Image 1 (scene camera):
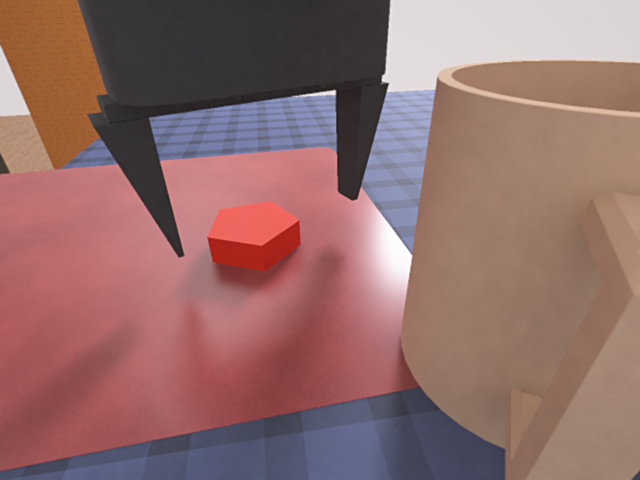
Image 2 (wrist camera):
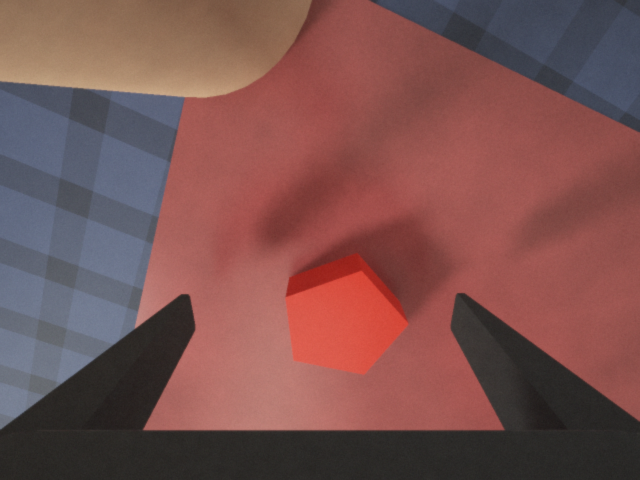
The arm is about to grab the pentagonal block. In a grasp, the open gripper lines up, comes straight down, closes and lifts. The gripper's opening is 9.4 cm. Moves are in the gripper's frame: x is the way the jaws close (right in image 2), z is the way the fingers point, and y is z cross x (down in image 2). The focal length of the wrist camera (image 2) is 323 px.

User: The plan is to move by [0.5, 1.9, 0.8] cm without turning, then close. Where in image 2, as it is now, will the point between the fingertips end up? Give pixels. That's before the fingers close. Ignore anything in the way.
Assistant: [335, 339]

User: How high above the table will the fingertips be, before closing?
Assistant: 1.0 cm

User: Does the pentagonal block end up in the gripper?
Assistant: Yes.

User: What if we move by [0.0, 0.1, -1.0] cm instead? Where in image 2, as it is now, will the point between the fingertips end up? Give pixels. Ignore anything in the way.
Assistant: [322, 330]

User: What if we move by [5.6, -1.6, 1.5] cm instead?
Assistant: [468, 252]

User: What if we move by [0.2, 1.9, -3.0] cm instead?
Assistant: [331, 420]

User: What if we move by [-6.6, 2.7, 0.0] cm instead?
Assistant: [156, 369]

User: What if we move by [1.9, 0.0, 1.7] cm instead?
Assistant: [367, 286]

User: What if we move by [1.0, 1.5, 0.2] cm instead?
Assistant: [348, 341]
